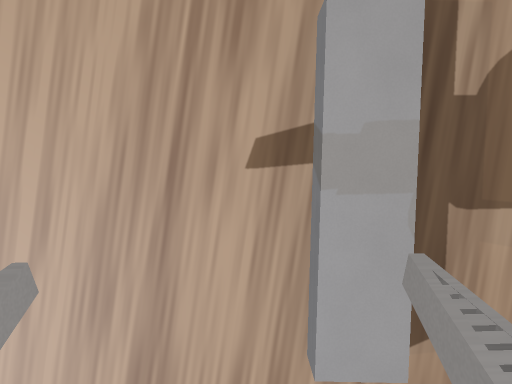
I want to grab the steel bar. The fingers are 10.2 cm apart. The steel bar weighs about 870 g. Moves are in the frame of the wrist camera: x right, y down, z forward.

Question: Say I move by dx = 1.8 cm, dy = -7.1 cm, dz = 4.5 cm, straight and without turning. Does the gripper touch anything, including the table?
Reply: Yes.

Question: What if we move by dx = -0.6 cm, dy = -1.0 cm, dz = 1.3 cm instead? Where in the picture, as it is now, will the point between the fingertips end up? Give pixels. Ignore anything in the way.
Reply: (204, 230)

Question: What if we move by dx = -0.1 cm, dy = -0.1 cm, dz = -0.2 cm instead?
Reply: (214, 270)
